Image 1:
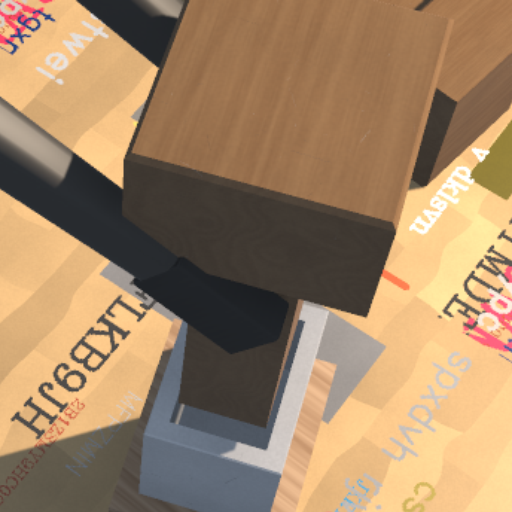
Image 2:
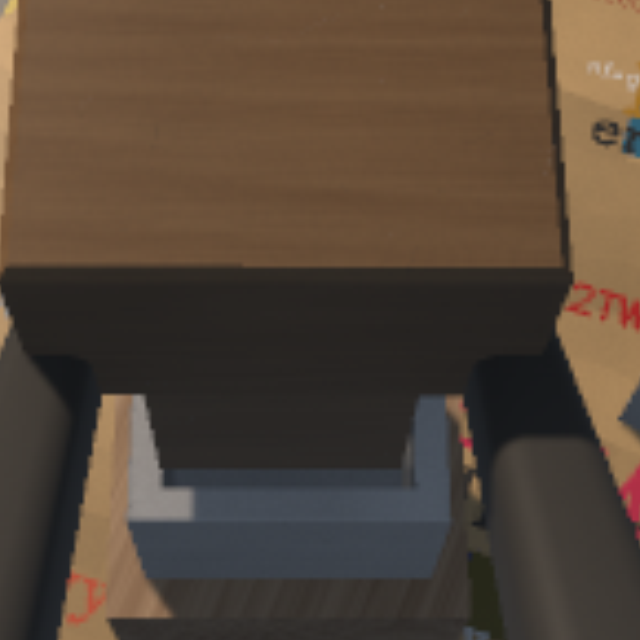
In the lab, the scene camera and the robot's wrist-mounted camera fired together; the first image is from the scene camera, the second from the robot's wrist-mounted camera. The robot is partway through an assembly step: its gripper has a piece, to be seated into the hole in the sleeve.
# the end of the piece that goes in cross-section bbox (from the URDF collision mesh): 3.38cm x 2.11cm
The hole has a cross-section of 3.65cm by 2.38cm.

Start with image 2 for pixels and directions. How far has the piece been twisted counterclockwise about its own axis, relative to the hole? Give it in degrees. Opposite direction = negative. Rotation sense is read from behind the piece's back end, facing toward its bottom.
0
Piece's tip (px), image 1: [241, 354]
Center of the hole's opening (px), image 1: [238, 370]
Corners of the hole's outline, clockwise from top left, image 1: [211, 295], [305, 321], [266, 450], [169, 421]
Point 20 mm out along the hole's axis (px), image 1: [246, 330]
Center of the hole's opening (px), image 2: [288, 409]
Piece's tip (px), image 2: [280, 397]
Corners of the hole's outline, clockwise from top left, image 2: [166, 333], [410, 333], [416, 488], [161, 488]
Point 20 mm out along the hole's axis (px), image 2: [289, 363]
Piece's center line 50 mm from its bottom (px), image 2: [282, 261]
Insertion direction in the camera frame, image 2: [0.00, 0.43, 0.90]
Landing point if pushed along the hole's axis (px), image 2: [280, 411]
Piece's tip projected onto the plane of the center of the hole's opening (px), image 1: [238, 366]
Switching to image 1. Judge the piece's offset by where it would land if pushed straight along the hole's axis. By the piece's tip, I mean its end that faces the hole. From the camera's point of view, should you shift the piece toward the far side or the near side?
The near side
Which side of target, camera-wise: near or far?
Far.
